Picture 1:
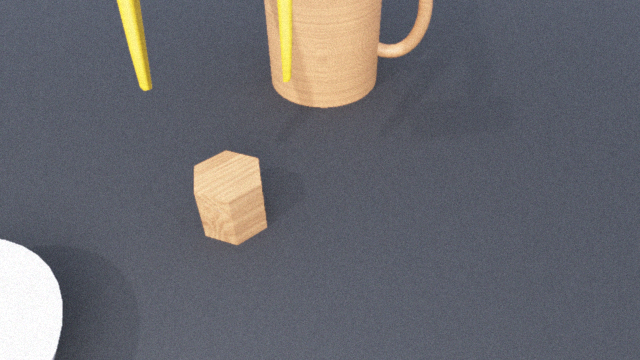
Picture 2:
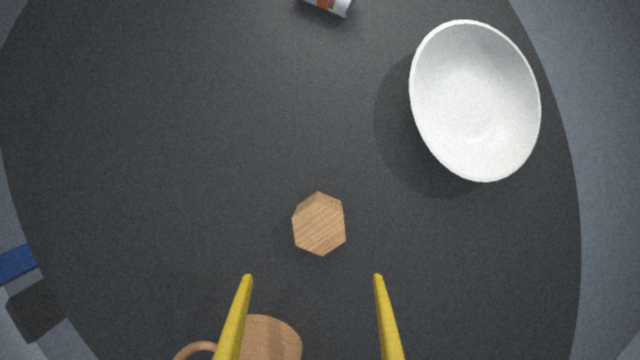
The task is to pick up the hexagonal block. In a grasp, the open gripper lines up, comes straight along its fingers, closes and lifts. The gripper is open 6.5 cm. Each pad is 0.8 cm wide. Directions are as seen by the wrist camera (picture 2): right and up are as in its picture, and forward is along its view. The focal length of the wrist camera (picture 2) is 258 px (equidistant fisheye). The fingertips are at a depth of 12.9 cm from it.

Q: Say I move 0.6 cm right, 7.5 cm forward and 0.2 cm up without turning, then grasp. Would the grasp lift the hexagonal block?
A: No

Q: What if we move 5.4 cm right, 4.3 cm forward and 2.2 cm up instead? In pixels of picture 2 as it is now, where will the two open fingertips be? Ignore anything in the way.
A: [345, 225] and [434, 220]

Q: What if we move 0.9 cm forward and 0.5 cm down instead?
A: [256, 279] and [369, 279]
